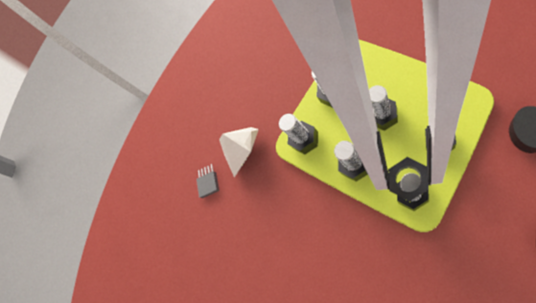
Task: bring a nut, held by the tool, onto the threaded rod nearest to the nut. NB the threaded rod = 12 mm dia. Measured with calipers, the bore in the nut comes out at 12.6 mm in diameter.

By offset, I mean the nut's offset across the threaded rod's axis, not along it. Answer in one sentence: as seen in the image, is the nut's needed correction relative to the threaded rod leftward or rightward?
Its needed correction is rightward.
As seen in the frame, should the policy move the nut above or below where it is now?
Below
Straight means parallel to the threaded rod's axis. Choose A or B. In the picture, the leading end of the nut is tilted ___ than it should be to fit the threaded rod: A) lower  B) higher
B
